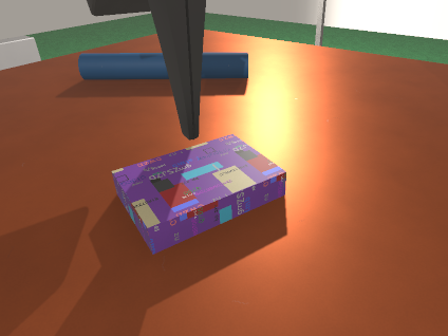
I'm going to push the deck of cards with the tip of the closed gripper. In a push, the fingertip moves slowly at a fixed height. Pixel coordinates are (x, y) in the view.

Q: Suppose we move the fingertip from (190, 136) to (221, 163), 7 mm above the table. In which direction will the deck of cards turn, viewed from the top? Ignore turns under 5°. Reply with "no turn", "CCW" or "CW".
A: CW
